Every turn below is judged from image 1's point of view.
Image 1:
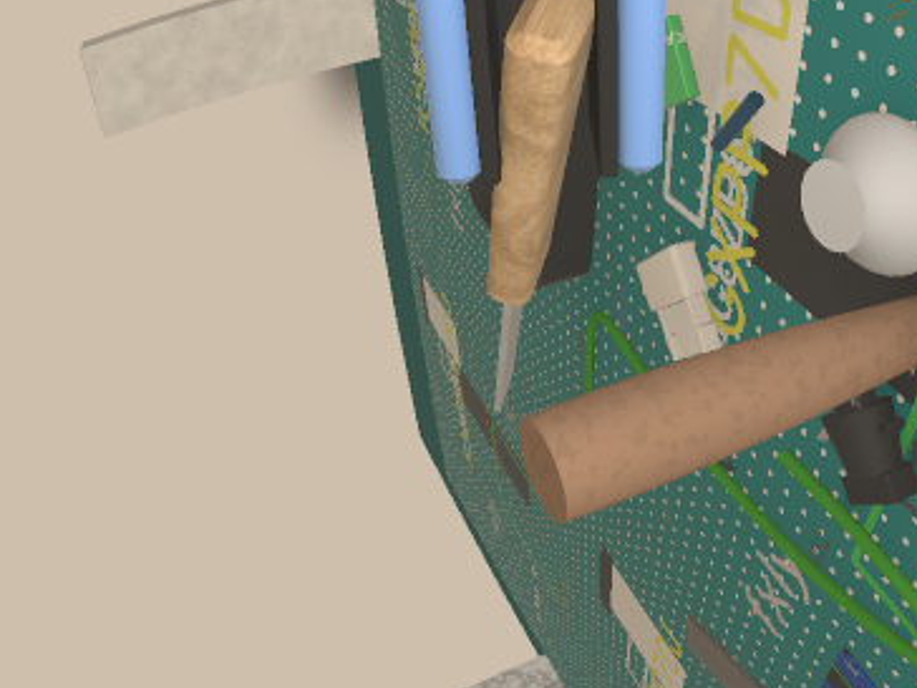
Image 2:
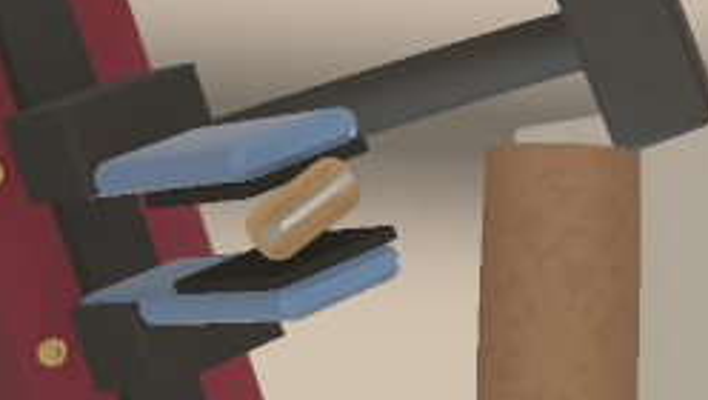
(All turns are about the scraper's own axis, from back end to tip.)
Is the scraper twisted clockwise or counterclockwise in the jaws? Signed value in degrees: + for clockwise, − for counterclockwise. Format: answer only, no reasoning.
20
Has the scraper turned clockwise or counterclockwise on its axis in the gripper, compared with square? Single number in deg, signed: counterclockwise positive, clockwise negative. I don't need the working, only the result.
-20
